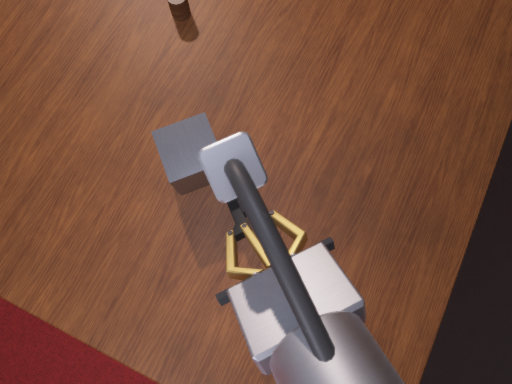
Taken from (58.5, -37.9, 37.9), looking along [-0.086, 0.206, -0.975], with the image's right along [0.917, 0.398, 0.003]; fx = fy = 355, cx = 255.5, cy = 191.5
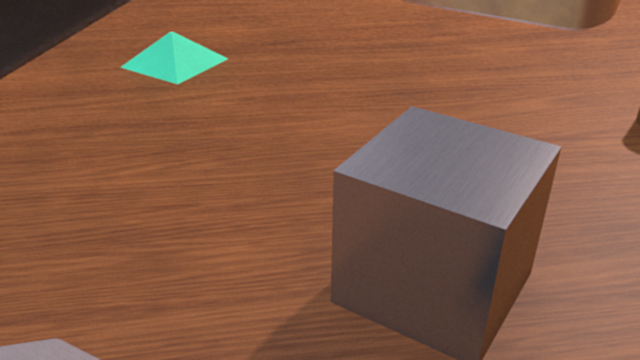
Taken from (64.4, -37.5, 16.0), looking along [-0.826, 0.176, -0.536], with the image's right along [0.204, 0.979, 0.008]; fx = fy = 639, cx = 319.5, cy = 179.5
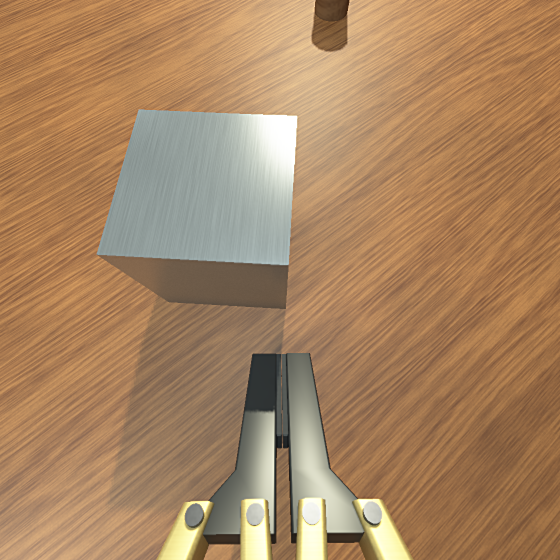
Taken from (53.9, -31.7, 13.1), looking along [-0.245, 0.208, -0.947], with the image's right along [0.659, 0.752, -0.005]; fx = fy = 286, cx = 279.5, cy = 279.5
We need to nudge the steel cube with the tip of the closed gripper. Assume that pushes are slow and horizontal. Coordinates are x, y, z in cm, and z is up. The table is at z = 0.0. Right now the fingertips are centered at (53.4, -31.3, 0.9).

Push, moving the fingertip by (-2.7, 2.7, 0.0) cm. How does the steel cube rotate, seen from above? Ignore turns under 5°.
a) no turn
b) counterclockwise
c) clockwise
b

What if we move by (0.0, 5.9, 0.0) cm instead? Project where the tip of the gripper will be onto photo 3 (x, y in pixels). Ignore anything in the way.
(378, 272)

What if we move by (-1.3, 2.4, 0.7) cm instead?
(304, 297)
